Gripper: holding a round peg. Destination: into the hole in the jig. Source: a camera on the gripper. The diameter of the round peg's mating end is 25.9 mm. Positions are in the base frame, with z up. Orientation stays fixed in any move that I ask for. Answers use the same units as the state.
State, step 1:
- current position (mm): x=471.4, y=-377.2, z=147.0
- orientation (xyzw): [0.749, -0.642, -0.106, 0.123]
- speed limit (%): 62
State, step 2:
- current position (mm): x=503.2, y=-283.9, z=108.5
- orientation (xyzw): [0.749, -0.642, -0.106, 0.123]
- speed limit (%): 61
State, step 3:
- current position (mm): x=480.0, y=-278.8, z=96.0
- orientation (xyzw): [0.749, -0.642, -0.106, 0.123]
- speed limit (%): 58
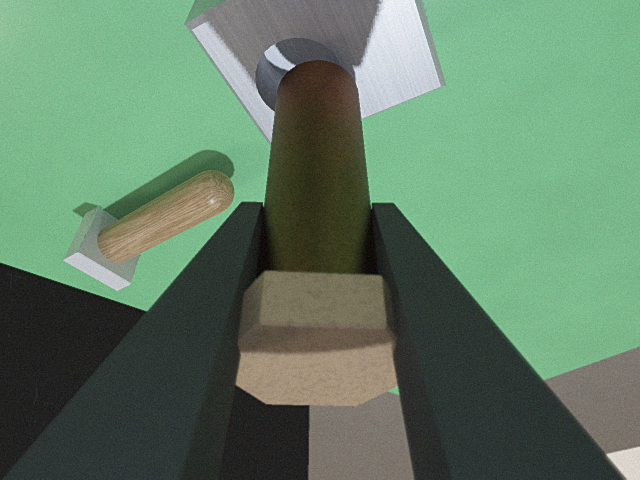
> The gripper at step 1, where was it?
x=471.4, y=-377.2, z=147.0
